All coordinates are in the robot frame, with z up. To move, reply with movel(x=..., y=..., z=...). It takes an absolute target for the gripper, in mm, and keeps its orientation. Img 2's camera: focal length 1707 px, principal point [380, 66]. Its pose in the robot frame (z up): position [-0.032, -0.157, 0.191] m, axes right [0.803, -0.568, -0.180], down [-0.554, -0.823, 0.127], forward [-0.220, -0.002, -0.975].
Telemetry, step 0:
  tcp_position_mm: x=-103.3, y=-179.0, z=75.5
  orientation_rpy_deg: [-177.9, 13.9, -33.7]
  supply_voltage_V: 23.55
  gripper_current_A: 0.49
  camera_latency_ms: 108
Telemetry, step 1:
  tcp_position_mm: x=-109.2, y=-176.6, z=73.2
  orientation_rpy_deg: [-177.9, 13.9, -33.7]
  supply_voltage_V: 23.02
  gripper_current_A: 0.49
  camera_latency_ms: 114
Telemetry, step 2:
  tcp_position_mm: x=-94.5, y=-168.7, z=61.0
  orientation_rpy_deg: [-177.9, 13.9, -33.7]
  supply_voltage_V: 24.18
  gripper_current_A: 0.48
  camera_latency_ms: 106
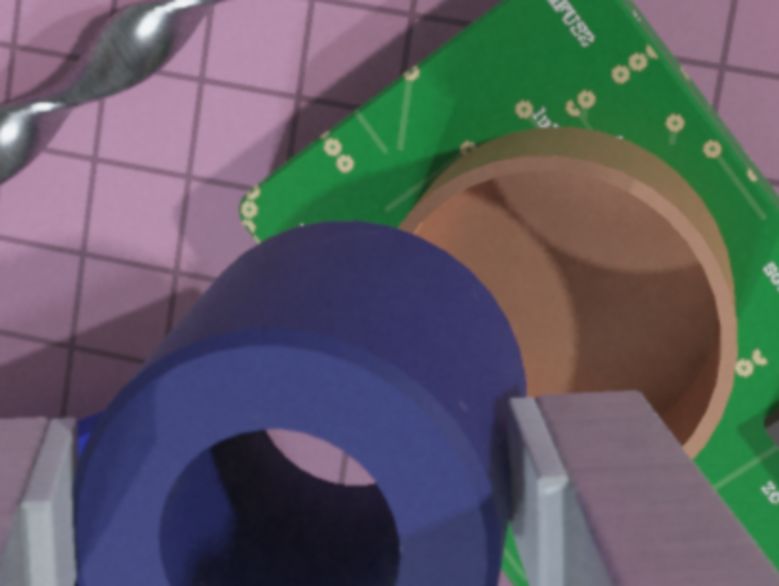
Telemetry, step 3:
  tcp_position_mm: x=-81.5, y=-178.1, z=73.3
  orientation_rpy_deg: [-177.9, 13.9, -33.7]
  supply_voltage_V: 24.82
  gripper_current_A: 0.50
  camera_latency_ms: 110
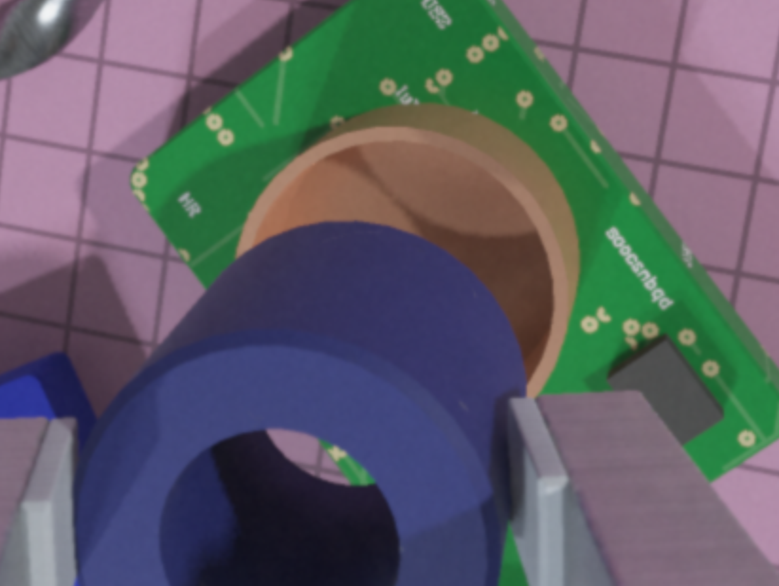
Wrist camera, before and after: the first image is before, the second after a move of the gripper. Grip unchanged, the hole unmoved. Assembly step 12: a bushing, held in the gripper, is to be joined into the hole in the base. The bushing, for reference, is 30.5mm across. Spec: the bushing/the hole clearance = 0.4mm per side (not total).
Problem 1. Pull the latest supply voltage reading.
24.82 V
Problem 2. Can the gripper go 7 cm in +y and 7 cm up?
movel(x=-81.5, y=-108.1, z=143.3)
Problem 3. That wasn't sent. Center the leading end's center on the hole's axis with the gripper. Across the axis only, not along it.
movel(x=-80.2, y=-176.2, z=73.3)
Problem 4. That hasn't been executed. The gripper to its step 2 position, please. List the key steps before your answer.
Now at x=-81.5, y=-178.1, z=73.3
Move by x=-13.0, y=9.4, z=-12.3
x: -81.5 - 13.0 = -94.5
y: -178.1 + 9.4 = -168.7
z: 73.3 - 12.3 = 61.0
Final answer: movel(x=-94.5, y=-168.7, z=61.0)
